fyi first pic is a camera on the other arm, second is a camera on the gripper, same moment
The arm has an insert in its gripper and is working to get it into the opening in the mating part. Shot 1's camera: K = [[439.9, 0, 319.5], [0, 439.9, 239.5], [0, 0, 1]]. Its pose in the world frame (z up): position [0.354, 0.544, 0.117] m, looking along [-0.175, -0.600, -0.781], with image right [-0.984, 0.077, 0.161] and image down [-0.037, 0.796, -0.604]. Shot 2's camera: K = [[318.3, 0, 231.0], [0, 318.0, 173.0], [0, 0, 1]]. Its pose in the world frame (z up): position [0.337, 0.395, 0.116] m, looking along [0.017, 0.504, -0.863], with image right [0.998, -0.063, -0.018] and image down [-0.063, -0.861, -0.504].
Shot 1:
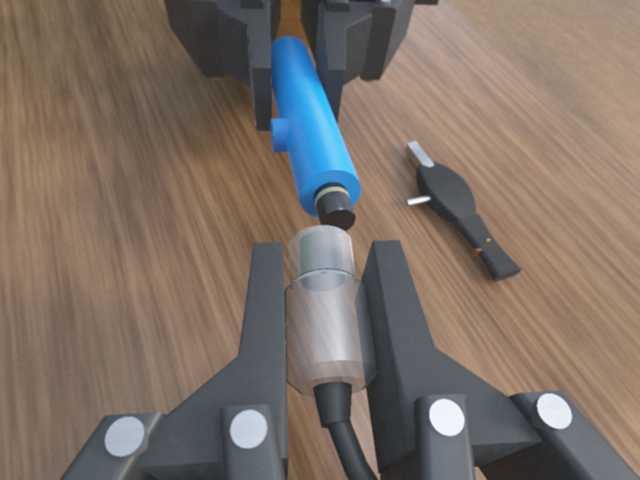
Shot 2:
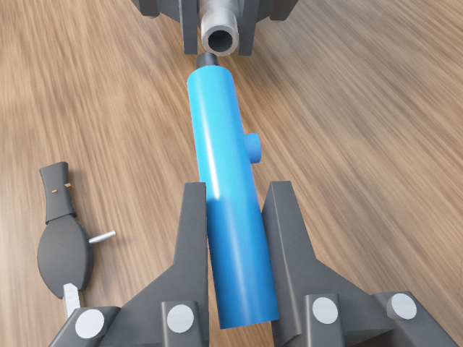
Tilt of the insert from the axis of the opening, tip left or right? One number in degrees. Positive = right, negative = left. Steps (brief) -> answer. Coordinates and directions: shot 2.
Tip at (206, 60)
50 mm back along its center line: (230, 199)
If it were straight, that would be at (210, 190)
The difference has a component of 19.3 px right
At about 3.82 px/mm, that's 19.3 / 3.82 = 5.1 mm
Its tail end leans asin(5.1 / 50) = 6° that way, so its tip points left
Final answer: -6
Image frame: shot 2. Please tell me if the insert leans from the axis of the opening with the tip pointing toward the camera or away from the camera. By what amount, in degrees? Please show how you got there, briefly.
Tip at (206, 60)
50 mm back along its center line: (230, 199)
If it were straight, that would be at (210, 190)
The difference has a component of 13.5 px away from the camera
At about 1.84 px/mm, that's 13.5 / 1.84 = 7.3 mm
Its tail end leans asin(7.3 / 50) = 8° that way, so its tip points toward the camera
Final answer: 8° toward
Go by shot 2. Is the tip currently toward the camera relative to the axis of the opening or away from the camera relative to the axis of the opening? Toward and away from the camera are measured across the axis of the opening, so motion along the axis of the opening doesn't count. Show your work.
Shot 2: tip at (206, 60), opening at (220, 41)
Shot 1: tip at (338, 221), opening at (320, 242)
Let g be the gap along the axis, d the offset away from shot 2's camera, and s the offset to the right in shot 2
s ≈ -5.0 mm
In shot 2 it looks 5.7 mm out along the axis: 0.57 g + 0.82 d + 0.03 s = 5.7
In shot 1 it looks 4.2 mm out along the axis: 0.83 g - 0.55 d + 0.11 s = 4.2
Solving: g = 7.2 mm, d = 2.2 mm
Final answer: Away
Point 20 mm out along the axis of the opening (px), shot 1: (314, 172)
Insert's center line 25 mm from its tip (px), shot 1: (317, 155)
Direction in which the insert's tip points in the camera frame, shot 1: [0.19, 0.72, -0.66]
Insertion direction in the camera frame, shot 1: [0.07, 0.82, -0.57]
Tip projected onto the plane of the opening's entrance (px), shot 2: (206, 47)
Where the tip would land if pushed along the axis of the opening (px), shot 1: (341, 248)
